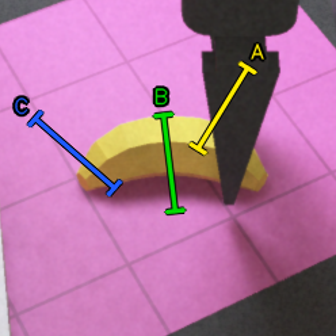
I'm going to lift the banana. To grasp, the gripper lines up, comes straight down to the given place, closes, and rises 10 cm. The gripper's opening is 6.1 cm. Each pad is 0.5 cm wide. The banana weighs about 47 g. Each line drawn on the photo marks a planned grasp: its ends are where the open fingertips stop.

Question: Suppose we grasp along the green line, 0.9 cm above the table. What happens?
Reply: It's held firmly, and lifts cleanly.
